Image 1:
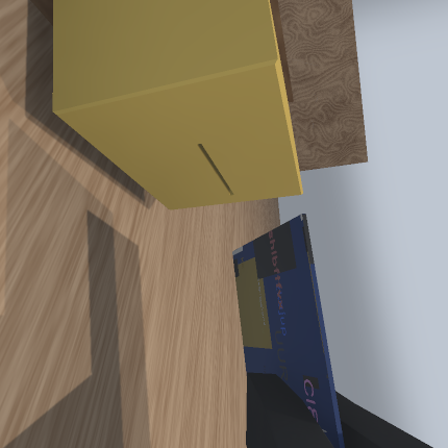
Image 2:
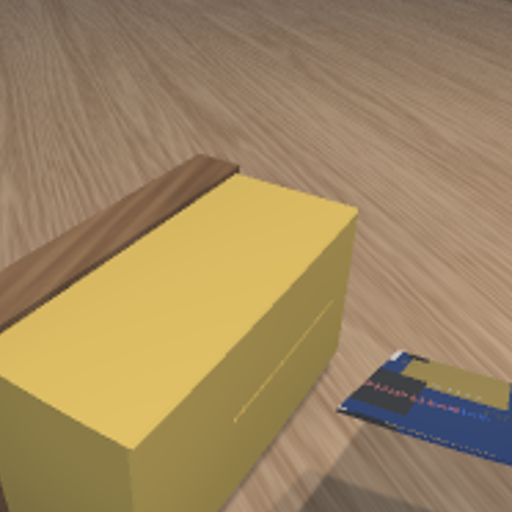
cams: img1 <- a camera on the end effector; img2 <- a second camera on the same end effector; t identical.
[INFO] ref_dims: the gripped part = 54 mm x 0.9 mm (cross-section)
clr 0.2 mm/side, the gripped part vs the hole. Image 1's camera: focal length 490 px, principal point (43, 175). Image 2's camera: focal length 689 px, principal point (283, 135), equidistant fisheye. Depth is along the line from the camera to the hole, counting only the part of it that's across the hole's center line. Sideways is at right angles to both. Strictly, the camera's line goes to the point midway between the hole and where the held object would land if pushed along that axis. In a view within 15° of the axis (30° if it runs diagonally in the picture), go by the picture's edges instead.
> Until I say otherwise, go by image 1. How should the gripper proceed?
Roll the gripped part 25 degrees counterclockwise, as seen from its tail end. Shift the gripped part 10 mm left and 12 mm away from the camera. Then push it straight in.
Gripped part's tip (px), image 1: (262, 235)
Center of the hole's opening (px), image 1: (217, 173)
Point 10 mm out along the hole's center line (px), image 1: (221, 203)
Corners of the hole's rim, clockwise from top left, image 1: (196, 145), (202, 144), (233, 194), (229, 194)
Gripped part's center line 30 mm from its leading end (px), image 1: (277, 351)
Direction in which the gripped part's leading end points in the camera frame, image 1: [0.00, -0.95, 0.30]
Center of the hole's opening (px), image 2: (290, 353)
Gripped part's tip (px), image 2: (372, 375)
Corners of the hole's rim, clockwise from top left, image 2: (332, 298), (332, 302), (235, 420), (236, 416)
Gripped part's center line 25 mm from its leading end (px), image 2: (486, 410)
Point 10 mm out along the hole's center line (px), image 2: (328, 367)
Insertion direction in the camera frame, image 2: [-0.89, -0.23, 0.39]
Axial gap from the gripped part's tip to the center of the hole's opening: 23 mm
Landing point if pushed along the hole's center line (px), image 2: (273, 340)
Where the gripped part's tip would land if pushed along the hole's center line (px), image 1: (251, 156)
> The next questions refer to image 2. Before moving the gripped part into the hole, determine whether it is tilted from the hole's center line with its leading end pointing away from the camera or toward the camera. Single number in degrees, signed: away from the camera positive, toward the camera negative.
-1
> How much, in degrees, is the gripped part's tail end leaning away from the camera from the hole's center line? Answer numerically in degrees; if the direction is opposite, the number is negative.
1
